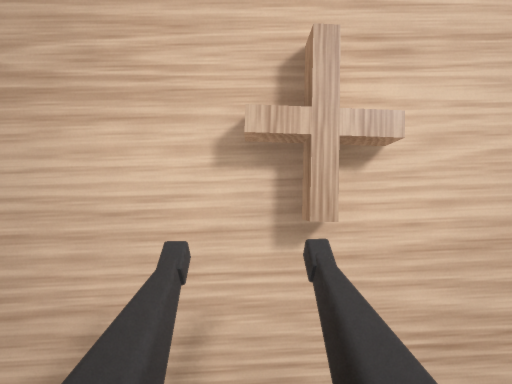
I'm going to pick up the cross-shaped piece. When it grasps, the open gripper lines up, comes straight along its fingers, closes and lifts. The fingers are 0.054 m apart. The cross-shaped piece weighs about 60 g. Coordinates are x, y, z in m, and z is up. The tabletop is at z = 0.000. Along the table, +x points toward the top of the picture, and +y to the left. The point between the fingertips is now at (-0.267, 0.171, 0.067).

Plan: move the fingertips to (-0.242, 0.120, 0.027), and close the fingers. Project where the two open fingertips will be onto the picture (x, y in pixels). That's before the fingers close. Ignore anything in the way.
(283, 199) and (368, 198)

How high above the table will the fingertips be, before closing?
0.027 m

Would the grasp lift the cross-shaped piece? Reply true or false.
true
